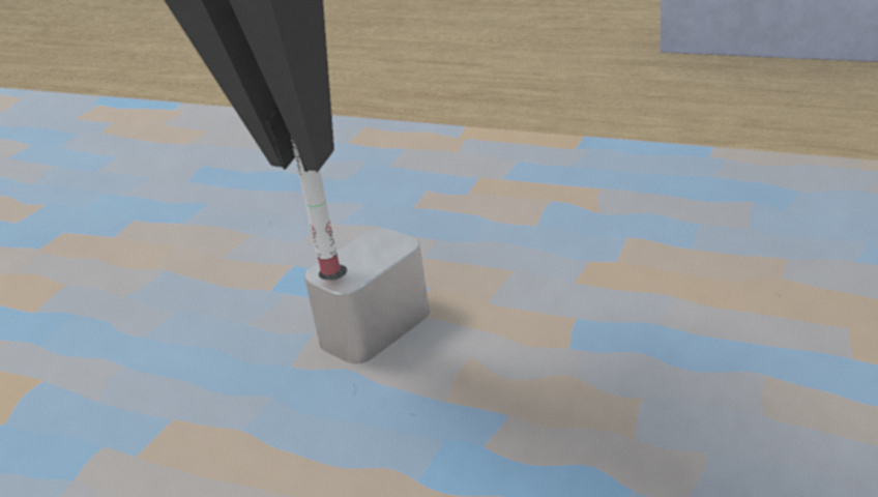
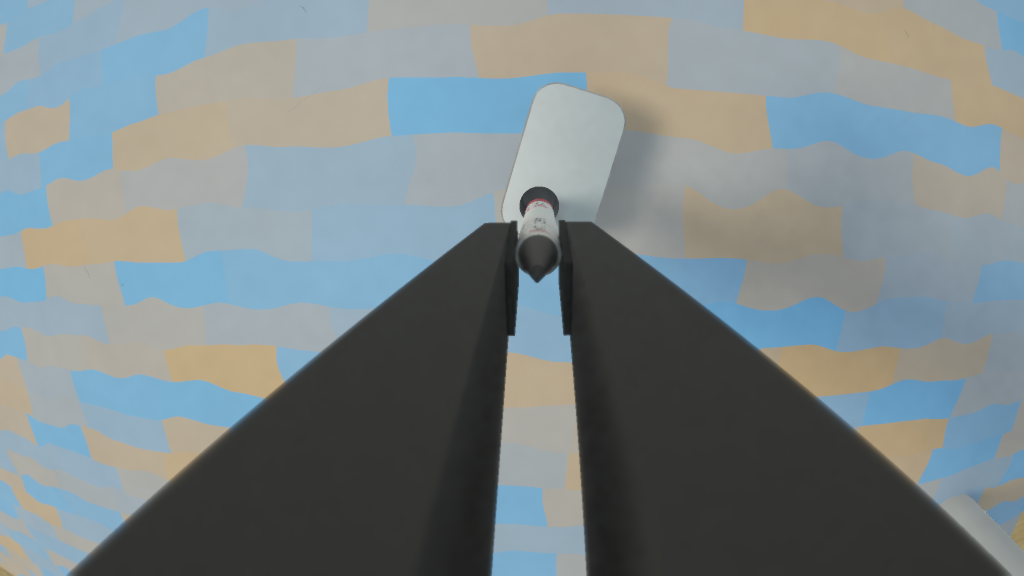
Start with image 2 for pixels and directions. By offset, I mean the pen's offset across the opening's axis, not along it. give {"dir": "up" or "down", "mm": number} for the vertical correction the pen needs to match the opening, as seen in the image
{"dir": "up", "mm": 1.8}

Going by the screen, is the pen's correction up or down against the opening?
The correction is up on the screen.
